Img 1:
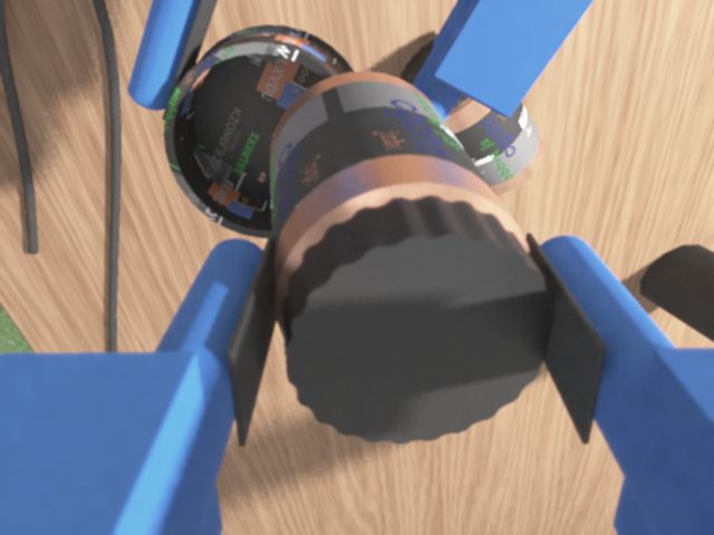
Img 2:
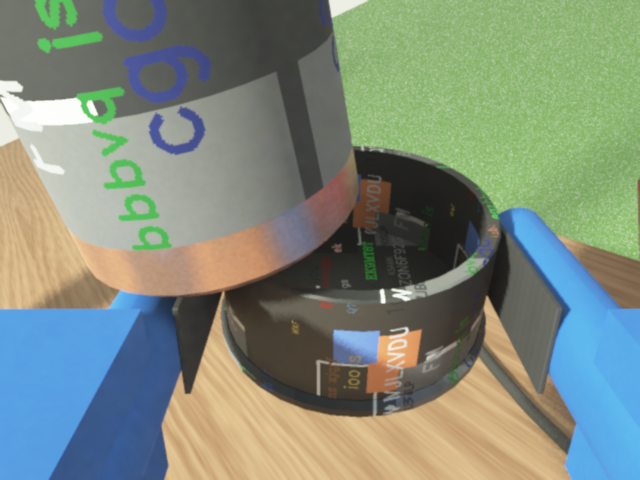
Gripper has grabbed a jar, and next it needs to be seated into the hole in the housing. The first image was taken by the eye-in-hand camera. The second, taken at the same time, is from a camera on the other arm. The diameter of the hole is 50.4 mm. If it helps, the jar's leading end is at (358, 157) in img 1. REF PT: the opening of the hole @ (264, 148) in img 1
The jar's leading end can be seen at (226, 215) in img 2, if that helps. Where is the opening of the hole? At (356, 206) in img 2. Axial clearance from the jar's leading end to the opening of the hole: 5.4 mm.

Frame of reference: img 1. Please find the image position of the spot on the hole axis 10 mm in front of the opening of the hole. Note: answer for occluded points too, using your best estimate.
(259, 159)

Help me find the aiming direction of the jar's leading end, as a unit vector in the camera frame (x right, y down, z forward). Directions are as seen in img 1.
[-0.14, -0.56, 0.82]

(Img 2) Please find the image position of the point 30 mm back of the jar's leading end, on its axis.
(168, 41)

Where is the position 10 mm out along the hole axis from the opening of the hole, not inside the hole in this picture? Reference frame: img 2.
(357, 161)

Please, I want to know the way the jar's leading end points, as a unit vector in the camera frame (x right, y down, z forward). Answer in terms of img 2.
[0.18, 0.82, 0.54]

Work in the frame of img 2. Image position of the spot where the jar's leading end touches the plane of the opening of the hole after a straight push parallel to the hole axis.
(229, 240)

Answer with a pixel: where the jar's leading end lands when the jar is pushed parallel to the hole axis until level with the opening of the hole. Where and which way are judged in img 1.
(358, 151)

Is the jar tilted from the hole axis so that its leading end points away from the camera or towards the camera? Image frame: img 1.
towards

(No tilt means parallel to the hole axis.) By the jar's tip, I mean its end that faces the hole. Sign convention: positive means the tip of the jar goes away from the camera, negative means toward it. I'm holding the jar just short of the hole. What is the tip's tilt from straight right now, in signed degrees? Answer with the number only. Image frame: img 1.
-4

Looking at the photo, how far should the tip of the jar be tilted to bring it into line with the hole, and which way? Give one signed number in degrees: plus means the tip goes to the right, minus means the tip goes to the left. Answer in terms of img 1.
10°

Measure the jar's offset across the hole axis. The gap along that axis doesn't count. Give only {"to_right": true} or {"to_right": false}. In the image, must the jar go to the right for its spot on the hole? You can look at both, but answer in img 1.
{"to_right": false}

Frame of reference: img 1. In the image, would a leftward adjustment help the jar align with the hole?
Yes

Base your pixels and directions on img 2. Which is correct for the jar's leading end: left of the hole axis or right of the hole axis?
left

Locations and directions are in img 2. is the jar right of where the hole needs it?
no
